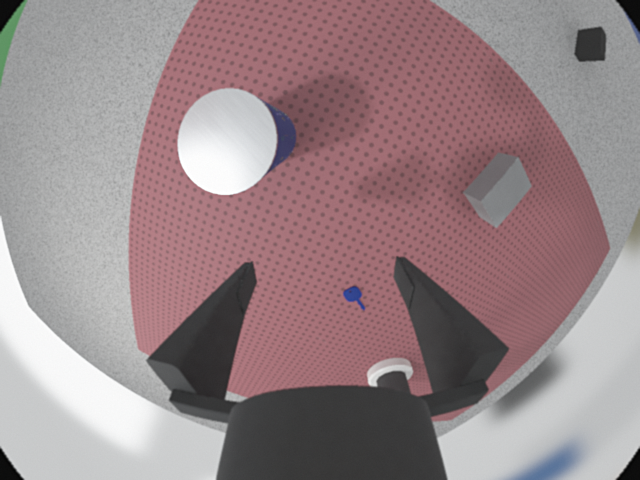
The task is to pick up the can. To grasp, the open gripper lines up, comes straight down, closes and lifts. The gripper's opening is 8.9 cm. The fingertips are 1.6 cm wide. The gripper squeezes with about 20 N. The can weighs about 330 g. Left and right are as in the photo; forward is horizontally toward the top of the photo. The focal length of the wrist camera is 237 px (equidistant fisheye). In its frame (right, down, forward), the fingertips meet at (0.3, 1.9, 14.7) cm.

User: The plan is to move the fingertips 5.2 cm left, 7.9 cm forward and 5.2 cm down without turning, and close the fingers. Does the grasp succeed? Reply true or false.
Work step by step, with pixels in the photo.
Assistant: Open fingertips: (201, 147) and (313, 134)
Their height above the table: 8.4 cm
Way in: clear.
The fingers overlap it by 3.8 cm from their tips.
Width at the pads: 6.5 cm
Once gripped, the pads press on it head-on.
Weight: about 330 g
Center of mass: (250, 138), 0.1 cm horizontally from the middle of where it's gripped
The pads can hold that.
Answer: true

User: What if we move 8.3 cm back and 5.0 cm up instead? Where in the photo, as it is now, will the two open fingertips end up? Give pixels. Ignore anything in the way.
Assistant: (262, 403) and (387, 400)

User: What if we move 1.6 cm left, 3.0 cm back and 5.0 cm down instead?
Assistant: (256, 269) and (356, 266)
